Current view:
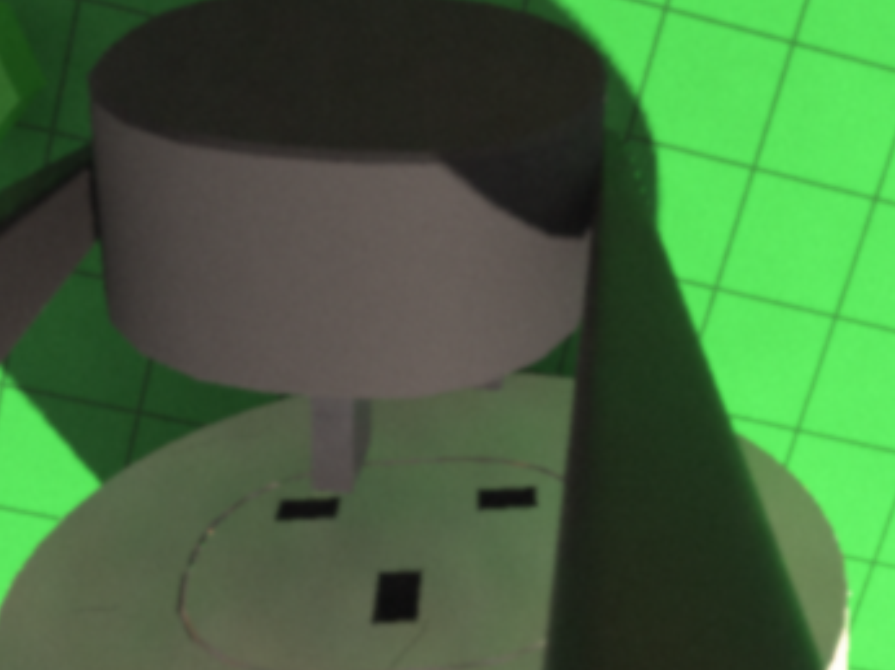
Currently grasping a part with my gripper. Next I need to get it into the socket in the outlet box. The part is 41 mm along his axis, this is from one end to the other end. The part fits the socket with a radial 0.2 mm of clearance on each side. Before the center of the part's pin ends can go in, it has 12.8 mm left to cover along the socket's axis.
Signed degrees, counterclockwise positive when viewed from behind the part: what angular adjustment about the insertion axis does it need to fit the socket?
+7
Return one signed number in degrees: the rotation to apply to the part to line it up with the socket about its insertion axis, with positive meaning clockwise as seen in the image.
-7
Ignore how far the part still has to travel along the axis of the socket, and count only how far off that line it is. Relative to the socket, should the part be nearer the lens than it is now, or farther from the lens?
Nearer
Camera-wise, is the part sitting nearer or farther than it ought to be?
farther
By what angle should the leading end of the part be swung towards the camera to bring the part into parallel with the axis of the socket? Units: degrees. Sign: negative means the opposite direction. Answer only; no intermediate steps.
9
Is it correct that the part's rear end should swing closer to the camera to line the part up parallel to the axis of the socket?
no
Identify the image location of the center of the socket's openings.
(402, 552)
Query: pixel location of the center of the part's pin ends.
(358, 423)
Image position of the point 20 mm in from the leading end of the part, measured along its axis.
(359, 255)
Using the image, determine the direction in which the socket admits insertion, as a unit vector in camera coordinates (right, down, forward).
[0.00, 0.97, 0.23]
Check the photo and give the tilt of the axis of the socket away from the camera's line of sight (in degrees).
58
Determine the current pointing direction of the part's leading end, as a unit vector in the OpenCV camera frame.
[-0.08, 0.93, 0.36]
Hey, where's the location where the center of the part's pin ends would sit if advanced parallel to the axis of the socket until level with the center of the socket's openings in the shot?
(364, 532)
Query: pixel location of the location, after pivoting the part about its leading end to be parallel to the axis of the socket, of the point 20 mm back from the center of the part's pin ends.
(349, 243)
